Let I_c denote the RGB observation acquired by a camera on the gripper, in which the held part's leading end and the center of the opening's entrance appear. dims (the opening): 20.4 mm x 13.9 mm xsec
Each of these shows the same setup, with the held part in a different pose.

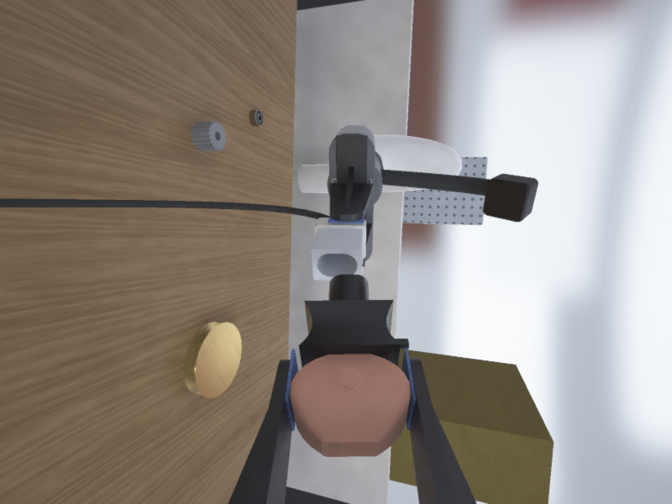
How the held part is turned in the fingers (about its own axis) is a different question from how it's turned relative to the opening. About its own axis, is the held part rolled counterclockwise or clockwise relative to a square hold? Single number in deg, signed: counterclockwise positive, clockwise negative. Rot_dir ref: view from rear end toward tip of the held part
0
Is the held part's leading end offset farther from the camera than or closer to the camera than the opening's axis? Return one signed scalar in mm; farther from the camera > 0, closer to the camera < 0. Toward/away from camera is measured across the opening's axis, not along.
-0.7
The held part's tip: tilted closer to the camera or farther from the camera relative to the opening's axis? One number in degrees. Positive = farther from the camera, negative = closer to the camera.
-5
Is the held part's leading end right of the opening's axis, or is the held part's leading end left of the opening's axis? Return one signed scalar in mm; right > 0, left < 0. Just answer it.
6.6

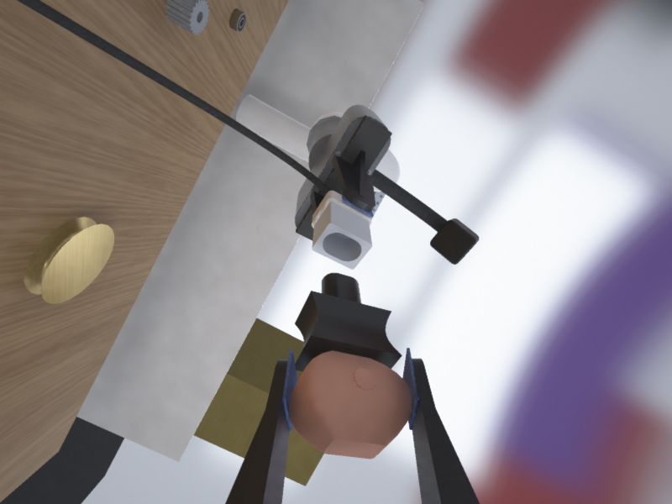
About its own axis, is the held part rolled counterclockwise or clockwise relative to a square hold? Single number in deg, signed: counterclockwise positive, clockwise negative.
-24
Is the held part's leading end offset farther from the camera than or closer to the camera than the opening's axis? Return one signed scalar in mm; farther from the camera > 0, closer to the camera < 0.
6.8
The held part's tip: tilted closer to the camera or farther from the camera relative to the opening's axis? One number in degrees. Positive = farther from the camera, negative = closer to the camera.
-2
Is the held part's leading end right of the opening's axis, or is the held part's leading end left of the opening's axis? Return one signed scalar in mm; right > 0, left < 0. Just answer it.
-1.2

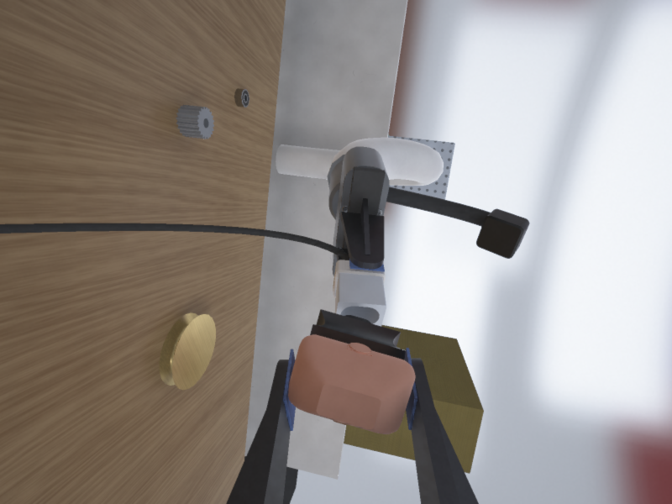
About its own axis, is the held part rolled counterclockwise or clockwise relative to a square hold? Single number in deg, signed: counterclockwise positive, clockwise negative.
-16
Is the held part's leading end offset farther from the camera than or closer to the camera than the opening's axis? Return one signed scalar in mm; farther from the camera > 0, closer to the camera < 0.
-4.1
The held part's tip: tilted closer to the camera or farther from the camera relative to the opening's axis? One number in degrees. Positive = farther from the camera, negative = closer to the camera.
32
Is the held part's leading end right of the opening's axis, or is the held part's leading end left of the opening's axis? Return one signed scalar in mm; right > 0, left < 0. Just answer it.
-2.5

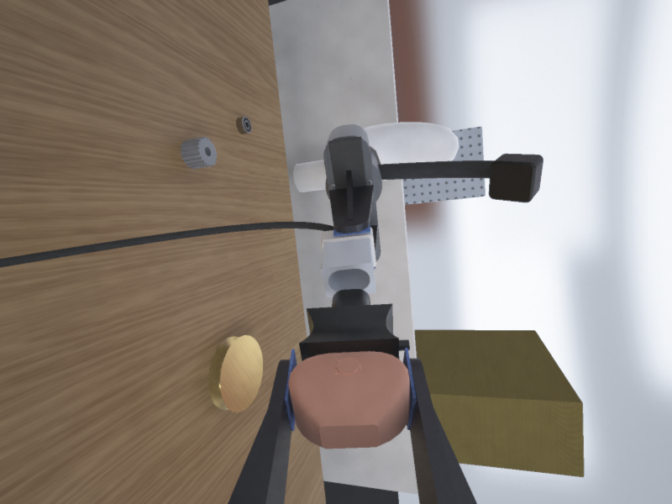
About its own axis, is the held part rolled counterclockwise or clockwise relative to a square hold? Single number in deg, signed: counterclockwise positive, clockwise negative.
4
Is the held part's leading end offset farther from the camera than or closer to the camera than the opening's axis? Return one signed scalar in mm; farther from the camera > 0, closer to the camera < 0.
5.5
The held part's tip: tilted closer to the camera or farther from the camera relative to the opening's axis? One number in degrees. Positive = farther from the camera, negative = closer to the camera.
9
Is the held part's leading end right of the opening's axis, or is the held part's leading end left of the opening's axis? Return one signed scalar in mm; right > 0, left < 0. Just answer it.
0.9

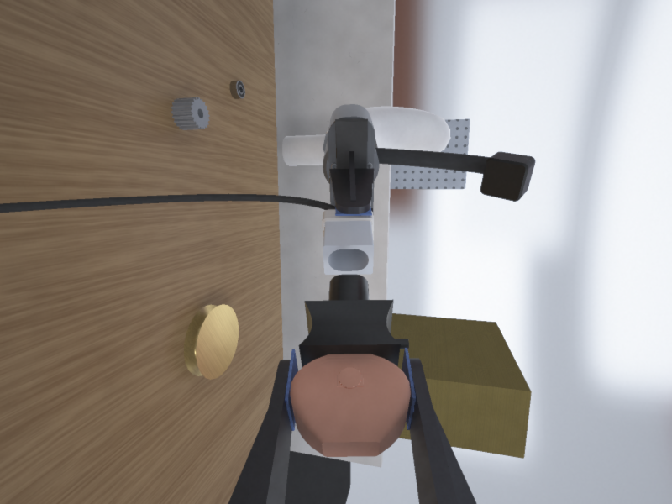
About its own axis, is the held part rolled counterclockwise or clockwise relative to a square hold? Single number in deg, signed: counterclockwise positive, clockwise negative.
0
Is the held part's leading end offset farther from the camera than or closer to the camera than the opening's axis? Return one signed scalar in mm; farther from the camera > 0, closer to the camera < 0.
0.0
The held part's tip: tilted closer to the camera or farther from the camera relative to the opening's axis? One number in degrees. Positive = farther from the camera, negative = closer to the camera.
0
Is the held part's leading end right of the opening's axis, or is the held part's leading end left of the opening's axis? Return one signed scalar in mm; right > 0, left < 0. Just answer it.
0.0

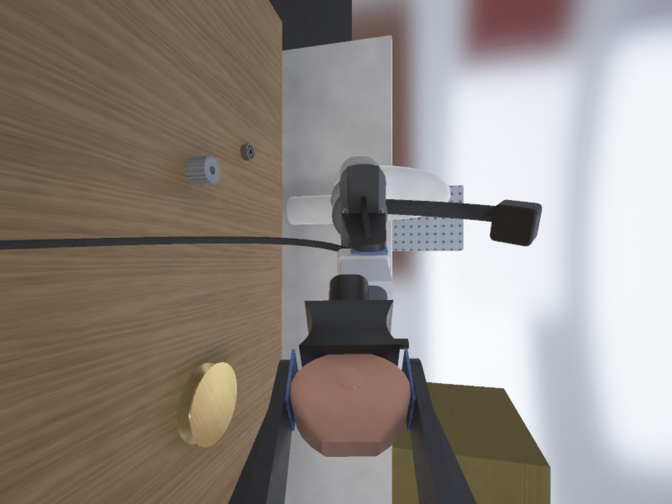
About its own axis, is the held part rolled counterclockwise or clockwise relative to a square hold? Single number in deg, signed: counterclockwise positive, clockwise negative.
0
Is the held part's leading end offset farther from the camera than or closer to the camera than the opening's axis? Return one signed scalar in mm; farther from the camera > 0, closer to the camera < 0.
-9.6
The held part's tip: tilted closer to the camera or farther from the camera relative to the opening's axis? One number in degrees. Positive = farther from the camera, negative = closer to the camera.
-10
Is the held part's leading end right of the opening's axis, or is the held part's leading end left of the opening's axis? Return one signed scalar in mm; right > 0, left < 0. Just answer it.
-7.7

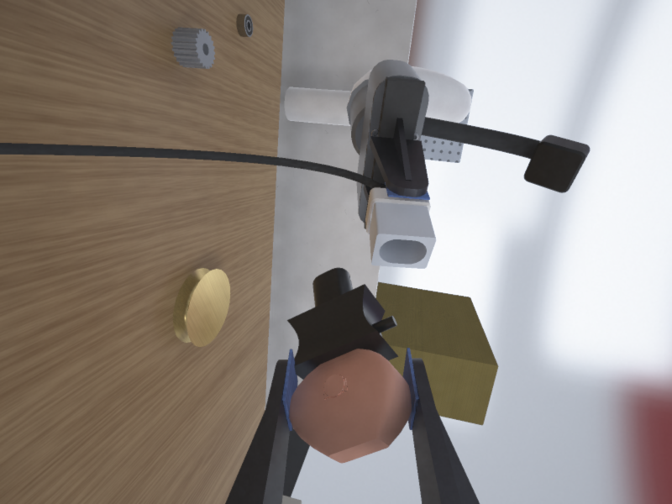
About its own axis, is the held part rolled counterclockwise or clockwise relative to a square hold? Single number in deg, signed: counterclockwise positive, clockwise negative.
27
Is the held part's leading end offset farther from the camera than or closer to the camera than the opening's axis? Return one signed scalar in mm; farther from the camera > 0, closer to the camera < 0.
13.1
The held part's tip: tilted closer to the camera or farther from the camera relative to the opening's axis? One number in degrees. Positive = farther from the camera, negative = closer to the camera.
1
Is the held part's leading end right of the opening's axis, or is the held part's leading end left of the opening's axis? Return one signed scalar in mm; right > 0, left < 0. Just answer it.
-32.3

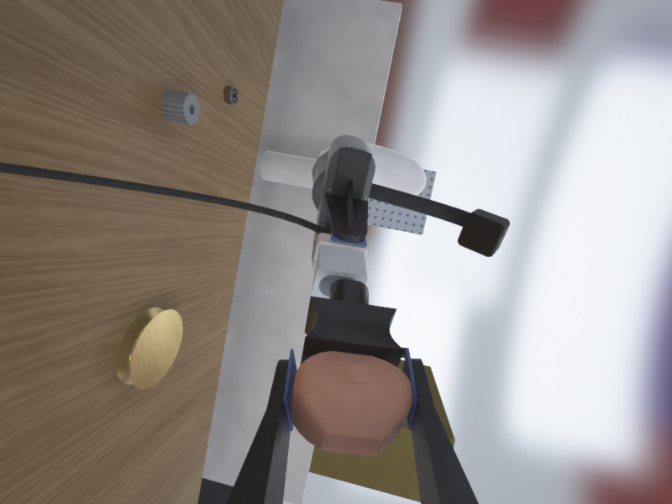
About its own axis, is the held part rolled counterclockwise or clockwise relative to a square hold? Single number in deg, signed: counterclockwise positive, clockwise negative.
-12
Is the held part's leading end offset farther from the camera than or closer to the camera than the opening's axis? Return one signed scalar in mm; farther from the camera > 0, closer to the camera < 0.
-5.1
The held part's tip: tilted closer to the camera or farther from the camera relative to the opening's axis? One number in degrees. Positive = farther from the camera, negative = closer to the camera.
0
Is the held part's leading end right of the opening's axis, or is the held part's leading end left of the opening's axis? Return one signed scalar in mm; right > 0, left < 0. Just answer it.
4.8
